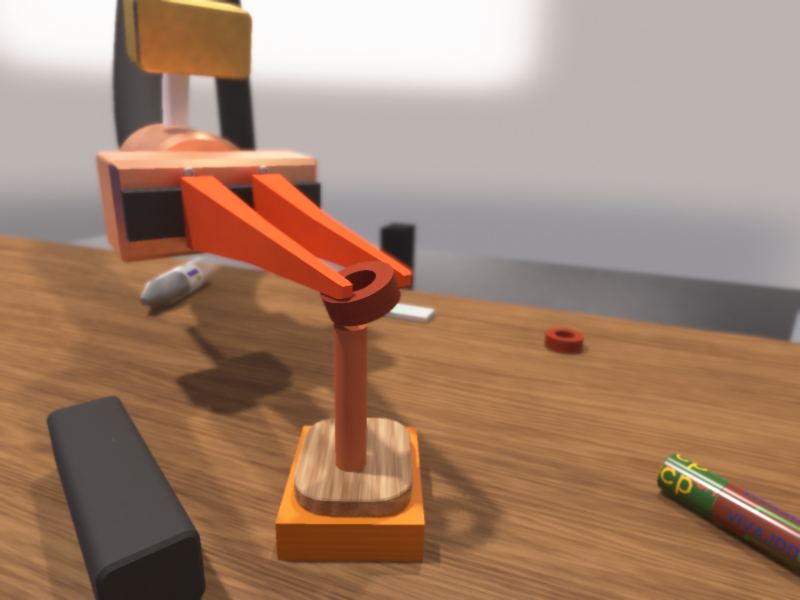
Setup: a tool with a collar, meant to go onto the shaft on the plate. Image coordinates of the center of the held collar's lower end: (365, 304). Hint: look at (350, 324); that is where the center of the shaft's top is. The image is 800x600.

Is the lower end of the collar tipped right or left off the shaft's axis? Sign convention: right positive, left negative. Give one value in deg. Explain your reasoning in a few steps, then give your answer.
Lower end at (365, 304)
10 mm back along its center line: (354, 276)
If it were straight, that would be at (365, 272)
The difference has a component of 10.7 px left
At about 3.4 px/mm, that's 10.7 / 3.4 = 3.1 mm
Its top leans asin(3.1 / 10) = 18° that way, so its lower end points right
Final answer: 18
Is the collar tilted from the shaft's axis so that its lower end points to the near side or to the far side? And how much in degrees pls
far side, 12°
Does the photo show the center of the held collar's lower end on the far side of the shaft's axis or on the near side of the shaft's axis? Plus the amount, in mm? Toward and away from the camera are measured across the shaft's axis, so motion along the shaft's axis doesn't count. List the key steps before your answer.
Lower end at (365, 304), shaft at (350, 324)
Gap along the axis ≈ 6.1 mm
Pushed straight on, it lands at (365, 323)
Its miss has a component of 1.6 px to the far side
Scale that way ≈ 1.17 px/mm
Offset = 1.6 / 1.17 = 1.4 mm
Final answer: far side, 1.4 mm
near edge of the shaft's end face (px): (350, 330)
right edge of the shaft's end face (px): (367, 324)
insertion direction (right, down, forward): [-0.03, 0.95, 0.31]
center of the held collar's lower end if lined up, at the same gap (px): (350, 305)
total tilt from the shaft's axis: 22°
